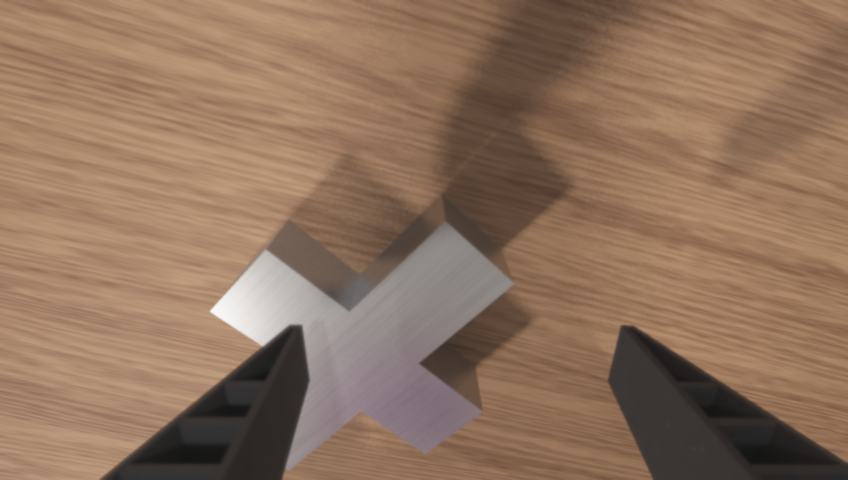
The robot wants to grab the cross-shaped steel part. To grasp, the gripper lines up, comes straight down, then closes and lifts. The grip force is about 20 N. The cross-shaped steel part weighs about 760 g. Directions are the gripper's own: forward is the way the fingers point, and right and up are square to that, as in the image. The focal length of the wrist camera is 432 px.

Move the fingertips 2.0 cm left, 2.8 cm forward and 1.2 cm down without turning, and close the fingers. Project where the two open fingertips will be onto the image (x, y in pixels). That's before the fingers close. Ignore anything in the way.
(269, 325) and (509, 325)

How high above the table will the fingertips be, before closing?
1.1 cm

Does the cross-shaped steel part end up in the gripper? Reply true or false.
false
